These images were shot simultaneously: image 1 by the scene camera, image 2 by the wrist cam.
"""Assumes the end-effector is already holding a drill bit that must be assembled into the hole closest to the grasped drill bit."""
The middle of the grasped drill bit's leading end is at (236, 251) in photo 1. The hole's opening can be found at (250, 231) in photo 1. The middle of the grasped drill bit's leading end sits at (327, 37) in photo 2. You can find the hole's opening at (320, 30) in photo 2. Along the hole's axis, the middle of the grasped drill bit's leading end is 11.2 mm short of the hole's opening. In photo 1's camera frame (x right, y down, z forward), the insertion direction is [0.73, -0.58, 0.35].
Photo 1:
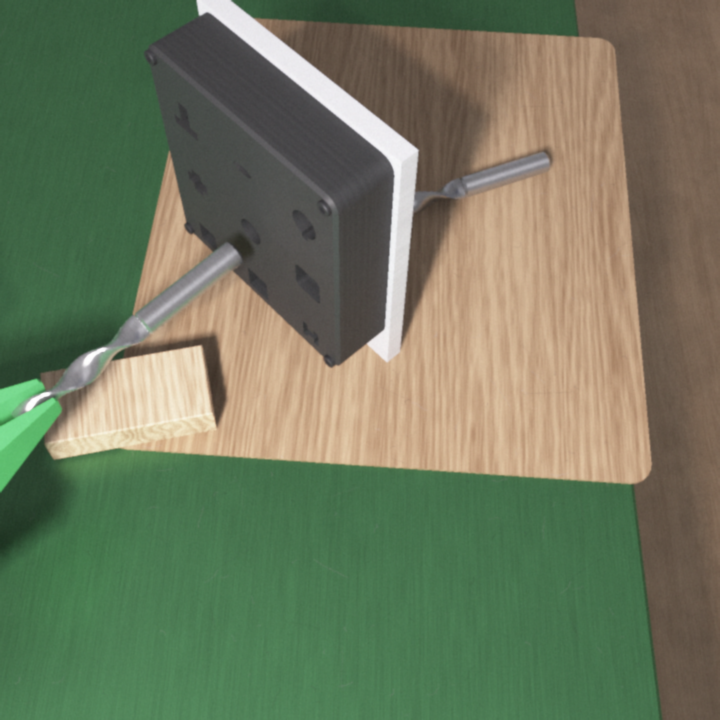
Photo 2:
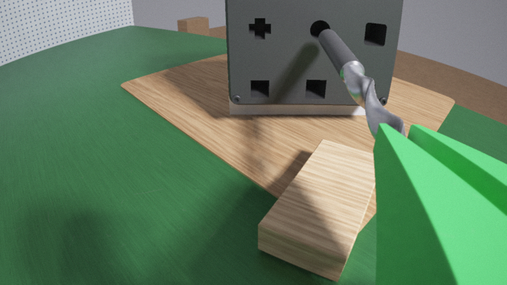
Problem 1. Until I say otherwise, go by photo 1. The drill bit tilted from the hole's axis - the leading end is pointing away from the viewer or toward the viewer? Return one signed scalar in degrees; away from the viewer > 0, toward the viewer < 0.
-5

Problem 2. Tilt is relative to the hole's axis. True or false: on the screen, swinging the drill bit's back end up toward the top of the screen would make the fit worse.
False

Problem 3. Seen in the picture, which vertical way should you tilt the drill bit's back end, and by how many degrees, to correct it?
Up, 3°
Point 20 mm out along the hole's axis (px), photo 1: (217, 255)
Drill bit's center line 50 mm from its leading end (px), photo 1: (151, 317)
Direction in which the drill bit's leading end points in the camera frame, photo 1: [0.73, -0.63, 0.26]
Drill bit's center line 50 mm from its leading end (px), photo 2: (350, 69)
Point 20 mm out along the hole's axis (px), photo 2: (327, 36)
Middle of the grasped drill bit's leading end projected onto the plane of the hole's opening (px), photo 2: (323, 34)
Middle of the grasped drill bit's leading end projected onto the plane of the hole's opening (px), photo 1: (254, 238)

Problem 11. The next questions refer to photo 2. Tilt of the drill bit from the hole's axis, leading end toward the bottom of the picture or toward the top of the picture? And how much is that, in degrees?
Up, 6°
